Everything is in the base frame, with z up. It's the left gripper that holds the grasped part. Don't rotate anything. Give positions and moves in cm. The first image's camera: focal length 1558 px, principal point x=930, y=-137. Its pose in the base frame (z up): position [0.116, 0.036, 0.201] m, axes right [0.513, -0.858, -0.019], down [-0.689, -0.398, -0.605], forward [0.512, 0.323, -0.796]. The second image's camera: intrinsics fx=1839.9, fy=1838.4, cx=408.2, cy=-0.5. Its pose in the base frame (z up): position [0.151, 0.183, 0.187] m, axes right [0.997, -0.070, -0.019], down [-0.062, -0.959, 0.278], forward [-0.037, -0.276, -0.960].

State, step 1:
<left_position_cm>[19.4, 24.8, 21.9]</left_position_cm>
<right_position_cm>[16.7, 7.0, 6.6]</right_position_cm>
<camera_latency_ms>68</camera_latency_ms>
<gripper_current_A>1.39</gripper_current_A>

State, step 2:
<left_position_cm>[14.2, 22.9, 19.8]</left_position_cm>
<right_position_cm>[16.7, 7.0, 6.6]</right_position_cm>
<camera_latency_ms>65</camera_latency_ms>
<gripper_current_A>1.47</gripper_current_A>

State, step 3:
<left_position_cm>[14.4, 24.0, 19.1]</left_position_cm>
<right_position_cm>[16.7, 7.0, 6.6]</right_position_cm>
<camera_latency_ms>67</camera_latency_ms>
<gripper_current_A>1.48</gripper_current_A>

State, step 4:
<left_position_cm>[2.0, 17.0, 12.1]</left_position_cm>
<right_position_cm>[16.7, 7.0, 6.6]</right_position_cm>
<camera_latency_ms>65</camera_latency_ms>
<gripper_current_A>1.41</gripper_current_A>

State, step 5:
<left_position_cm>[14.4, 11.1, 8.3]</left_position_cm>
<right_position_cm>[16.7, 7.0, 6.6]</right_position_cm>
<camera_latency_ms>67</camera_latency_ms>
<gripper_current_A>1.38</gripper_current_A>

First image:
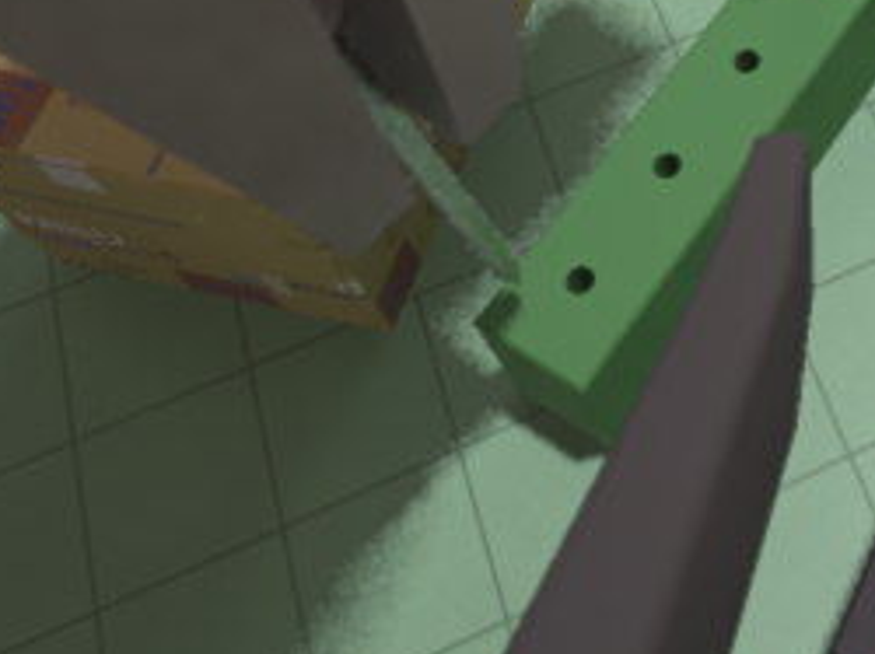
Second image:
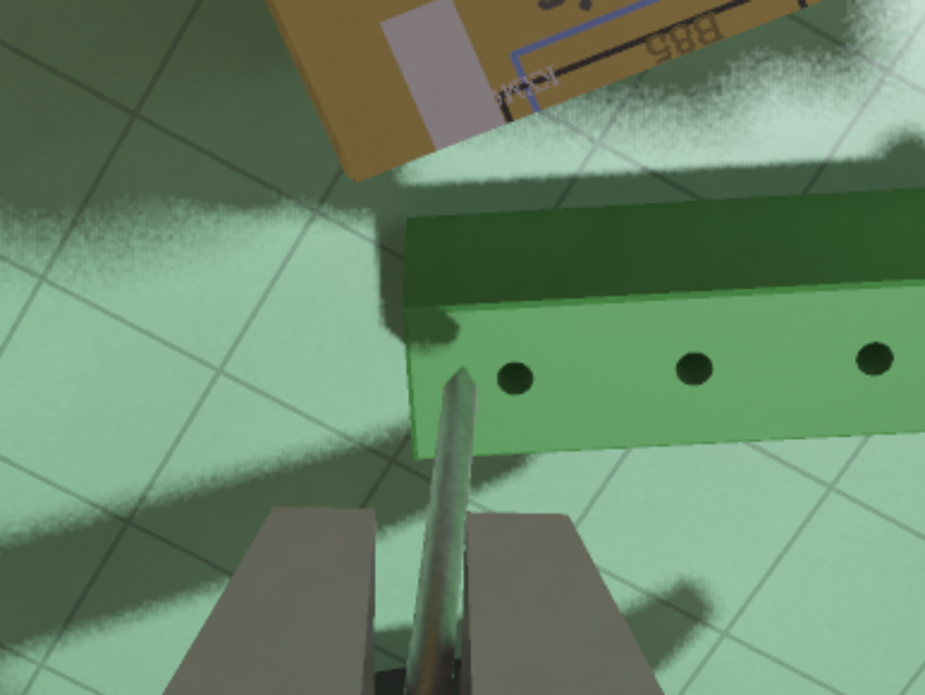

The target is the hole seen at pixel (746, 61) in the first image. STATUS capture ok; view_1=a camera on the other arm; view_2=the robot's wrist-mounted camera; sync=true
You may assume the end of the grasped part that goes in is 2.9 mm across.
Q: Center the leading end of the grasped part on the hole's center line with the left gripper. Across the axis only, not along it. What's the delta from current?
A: [3.6, -0.4, 0.0]

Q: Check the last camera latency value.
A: 67 ms

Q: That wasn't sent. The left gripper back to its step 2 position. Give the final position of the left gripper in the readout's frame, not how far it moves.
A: [14.2, 22.9, 19.8]

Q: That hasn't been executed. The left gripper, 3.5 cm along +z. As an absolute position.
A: [14.4, 11.1, 11.8]
